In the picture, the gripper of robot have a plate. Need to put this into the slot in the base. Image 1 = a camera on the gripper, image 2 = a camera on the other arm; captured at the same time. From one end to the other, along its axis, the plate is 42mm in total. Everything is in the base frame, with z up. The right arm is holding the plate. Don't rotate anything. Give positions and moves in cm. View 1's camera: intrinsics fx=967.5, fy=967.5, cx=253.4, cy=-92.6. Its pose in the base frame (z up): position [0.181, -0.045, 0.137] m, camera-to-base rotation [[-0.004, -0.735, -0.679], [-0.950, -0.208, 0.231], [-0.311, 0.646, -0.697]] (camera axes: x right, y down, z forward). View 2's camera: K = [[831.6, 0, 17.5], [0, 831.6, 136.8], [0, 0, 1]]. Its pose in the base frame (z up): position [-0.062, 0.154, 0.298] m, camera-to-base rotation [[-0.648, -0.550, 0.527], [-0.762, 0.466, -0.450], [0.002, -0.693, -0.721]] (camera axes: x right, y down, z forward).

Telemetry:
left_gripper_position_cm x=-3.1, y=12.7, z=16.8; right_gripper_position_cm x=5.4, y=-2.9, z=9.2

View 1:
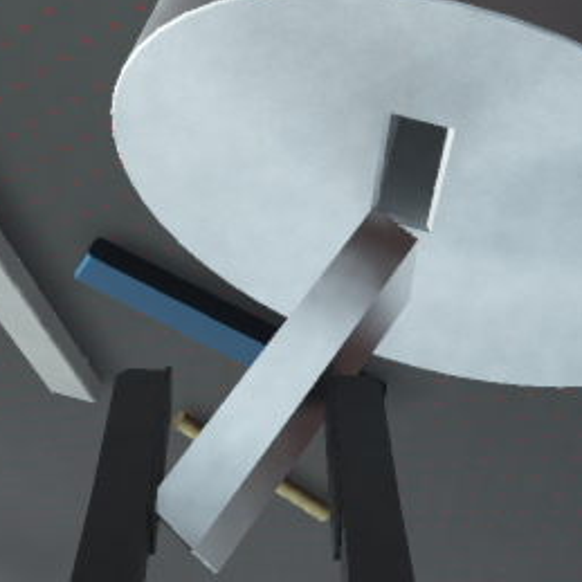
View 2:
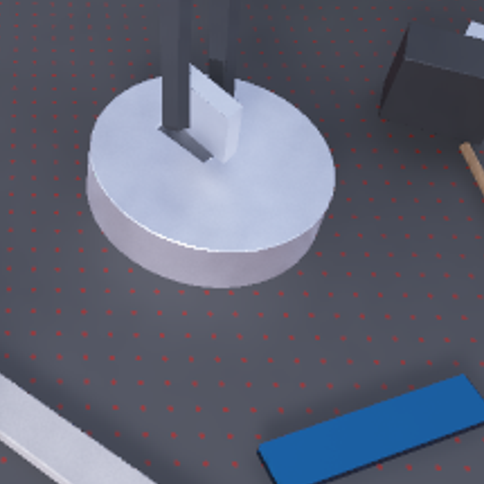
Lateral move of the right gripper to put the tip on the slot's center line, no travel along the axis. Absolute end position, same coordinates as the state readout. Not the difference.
x=6.2, y=-2.9, z=9.2
